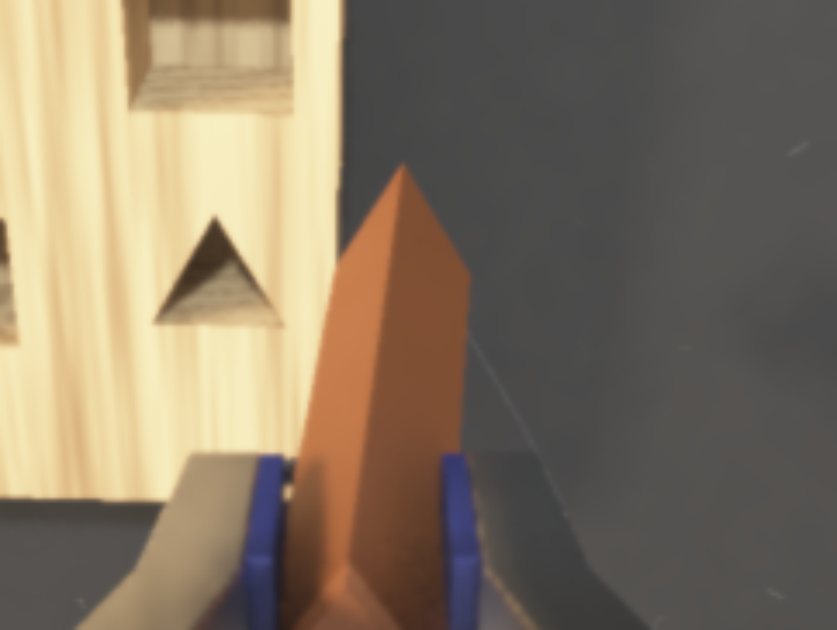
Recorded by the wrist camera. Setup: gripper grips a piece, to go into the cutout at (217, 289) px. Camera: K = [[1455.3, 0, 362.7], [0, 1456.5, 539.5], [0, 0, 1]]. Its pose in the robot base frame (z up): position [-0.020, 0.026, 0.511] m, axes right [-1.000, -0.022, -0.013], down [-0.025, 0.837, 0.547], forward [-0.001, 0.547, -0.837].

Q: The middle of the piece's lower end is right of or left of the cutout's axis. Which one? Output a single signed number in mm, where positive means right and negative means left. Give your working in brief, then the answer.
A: Tip at (402,232), cutout at (217,289)
Gap along the axis ≈ 8.3 mm
Pushed straight in, it lands at (402,208)
Its miss has a component of 174.1 px right
Scale that way ≈ 7.86 px/mm
Offset = 174.1 / 7.86 = 22.2 mm
Answer: +22.2
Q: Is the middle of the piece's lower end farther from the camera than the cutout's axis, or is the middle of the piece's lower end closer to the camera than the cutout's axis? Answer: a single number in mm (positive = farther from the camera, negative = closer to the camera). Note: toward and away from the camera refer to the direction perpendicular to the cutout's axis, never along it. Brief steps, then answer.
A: Tip at (402,232), cutout at (217,289)
Gap along the axis ≈ 8.3 mm
Pushed straight in, it lands at (402,208)
Its miss has a component of 104.6 px closer to the camera
Scale that way ≈ 7.41 px/mm
Offset = 104.6 / 7.41 = 14.1 mm
Answer: -14.1
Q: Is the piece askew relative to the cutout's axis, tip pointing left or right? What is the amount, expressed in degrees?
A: 3° right
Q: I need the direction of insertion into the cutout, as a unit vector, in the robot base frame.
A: [0.00, 0.00, -1.00]
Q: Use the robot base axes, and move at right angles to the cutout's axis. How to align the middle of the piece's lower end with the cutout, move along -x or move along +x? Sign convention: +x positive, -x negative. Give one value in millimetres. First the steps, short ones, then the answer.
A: Move right ≈ -22.2 mm, along [-0.99, 0.11, 0.00]
Move farther from the camera ≈ 14.1 mm, along [0.11, 0.99, 0.00]
x: -22.2 × -0.99 + 14.1 × 0.11 = 23.5 mm
Answer: +23.5
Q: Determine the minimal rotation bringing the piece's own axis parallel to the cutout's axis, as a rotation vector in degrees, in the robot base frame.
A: [9, -4, 0]
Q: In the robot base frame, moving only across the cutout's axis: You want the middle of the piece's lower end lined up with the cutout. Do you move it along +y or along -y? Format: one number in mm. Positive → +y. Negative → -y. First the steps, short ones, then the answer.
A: Move right ≈ -22.2 mm, along [-0.99, 0.11, 0.00]
Move farther from the camera ≈ 14.1 mm, along [0.11, 0.99, 0.00]
y: -22.2 × 0.11 + 14.1 × 0.99 = 11.5 mm
Answer: +11.5
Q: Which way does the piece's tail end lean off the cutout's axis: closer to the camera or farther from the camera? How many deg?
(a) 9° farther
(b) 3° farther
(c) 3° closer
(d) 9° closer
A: a
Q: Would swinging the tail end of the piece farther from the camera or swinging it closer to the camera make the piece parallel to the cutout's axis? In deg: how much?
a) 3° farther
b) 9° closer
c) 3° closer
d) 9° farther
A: b
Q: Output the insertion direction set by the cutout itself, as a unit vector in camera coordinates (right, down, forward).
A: [0.01, -0.55, 0.84]
